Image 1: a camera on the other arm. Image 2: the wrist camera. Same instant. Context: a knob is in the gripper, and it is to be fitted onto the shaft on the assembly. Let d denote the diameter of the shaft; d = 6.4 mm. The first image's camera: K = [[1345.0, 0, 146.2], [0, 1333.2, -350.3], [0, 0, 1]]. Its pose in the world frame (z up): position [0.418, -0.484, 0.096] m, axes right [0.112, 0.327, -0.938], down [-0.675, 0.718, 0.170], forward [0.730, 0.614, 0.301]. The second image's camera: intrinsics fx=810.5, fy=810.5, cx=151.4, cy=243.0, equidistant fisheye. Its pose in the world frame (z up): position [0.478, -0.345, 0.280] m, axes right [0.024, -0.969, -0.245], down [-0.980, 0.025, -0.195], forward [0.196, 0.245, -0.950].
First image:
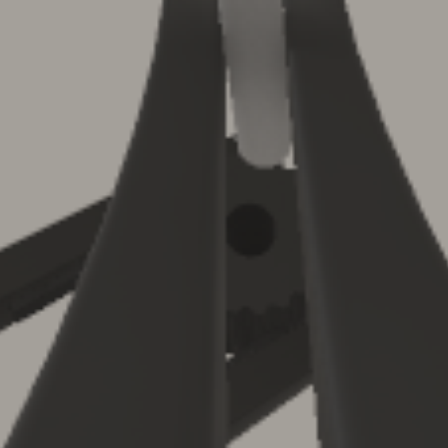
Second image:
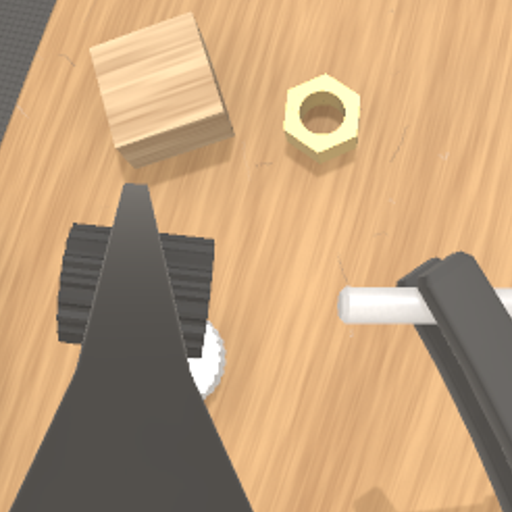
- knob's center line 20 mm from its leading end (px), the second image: (89, 285)
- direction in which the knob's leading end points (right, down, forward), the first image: [-0.11, -0.67, -0.73]
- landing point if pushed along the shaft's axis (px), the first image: (238, 141)
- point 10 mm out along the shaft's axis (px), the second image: (283, 304)
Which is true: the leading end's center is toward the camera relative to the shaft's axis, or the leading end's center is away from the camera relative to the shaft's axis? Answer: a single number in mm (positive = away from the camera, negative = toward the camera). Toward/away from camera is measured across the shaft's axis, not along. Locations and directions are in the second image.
-3.1
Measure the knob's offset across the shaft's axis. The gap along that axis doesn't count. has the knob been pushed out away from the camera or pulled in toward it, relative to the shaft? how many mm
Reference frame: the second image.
pulled in toward the camera, 3.1 mm
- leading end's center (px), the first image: (250, 229)
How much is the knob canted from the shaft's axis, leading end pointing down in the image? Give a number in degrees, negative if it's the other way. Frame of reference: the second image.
+6
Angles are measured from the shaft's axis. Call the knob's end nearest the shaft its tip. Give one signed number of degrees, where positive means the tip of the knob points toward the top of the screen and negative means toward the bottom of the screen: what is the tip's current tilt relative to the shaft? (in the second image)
-6
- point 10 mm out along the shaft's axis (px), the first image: (269, 185)
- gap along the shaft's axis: 23.2 mm
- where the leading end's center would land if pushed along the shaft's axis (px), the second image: (343, 300)
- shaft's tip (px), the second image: (340, 305)
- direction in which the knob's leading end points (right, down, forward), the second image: [0.99, 0.11, -0.04]
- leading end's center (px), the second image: (207, 299)
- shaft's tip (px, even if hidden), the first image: (265, 145)
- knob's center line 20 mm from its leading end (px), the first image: (257, 279)
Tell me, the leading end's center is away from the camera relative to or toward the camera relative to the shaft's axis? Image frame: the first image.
away
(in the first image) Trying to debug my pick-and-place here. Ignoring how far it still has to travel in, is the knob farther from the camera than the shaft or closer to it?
Farther
